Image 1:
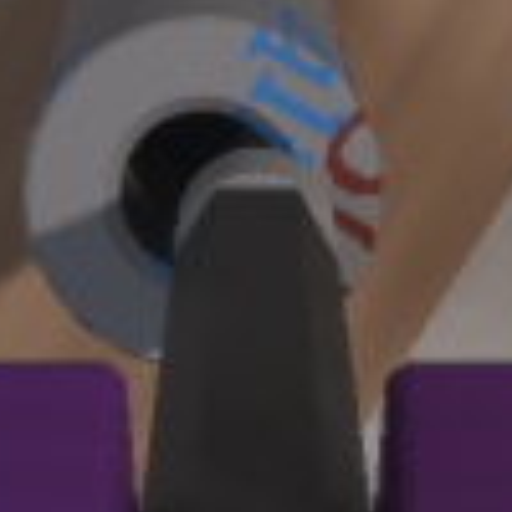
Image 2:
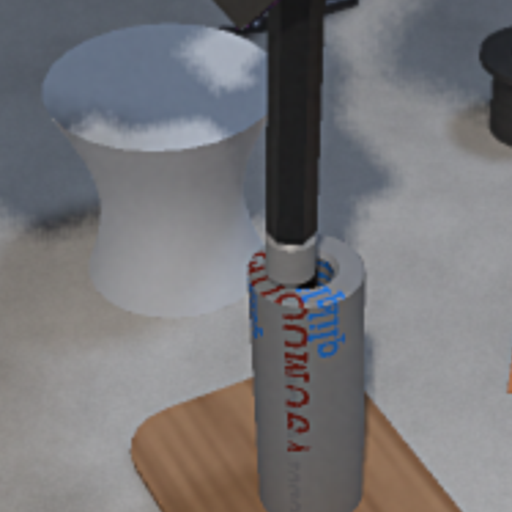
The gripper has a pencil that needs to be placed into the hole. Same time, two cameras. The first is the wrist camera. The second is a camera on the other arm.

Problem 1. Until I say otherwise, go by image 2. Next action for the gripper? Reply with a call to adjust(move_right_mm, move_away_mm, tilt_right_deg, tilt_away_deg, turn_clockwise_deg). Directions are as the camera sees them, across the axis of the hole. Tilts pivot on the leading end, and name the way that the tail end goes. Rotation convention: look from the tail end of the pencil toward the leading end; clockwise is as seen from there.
adjust(3.0, 1.9, -2, 0, 0)
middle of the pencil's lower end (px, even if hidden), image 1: (256, 221)
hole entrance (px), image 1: (202, 195)
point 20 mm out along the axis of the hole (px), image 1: (205, 283)
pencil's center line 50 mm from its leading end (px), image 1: (256, 473)
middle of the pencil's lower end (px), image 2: (290, 273)
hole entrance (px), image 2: (306, 268)
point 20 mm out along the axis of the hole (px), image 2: (304, 177)
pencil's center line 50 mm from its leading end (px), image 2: (295, 27)
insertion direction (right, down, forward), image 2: [-0.04, 0.75, 0.66]
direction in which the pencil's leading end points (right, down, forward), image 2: [-0.08, 0.76, 0.65]
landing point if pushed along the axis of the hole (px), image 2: (290, 275)
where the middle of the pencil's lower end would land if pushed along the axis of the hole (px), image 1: (256, 220)

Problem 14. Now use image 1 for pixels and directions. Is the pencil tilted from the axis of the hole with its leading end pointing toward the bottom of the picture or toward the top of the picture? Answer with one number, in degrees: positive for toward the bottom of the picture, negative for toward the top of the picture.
2

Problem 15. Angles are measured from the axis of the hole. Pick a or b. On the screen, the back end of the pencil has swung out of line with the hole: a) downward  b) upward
b

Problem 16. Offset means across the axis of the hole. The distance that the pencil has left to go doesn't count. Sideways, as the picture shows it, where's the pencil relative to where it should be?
Too far right

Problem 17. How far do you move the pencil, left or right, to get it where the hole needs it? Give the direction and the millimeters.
3.2 mm left
